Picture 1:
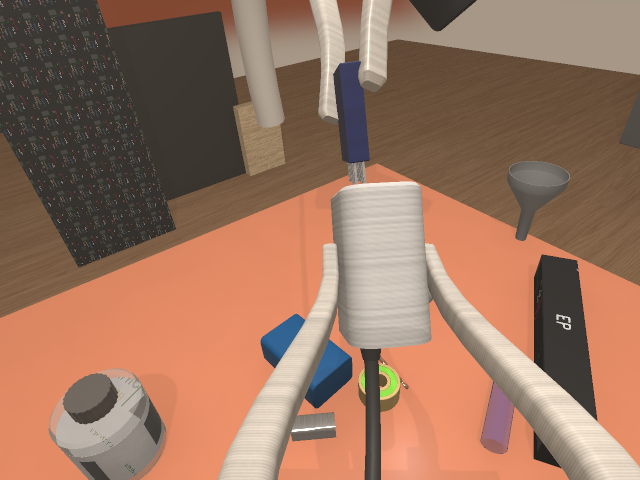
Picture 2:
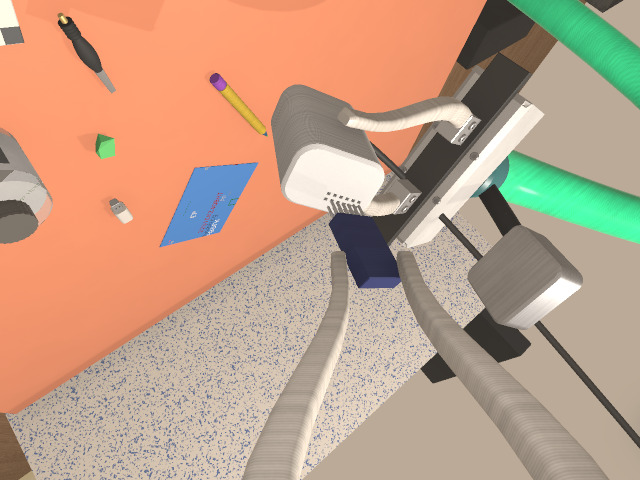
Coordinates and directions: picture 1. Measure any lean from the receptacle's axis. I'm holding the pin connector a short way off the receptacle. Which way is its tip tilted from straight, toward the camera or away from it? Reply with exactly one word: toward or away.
away
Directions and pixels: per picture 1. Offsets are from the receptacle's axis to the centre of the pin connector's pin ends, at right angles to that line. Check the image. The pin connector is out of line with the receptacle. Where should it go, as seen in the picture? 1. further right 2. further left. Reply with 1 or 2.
1
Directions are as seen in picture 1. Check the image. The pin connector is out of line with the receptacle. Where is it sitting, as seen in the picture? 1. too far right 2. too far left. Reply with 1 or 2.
2
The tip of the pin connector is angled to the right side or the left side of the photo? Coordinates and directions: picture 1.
It is angled to the right side.
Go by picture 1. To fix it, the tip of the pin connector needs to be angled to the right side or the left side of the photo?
It needs to be angled to the left side.
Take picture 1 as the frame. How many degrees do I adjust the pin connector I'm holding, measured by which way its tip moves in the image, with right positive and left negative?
-2°
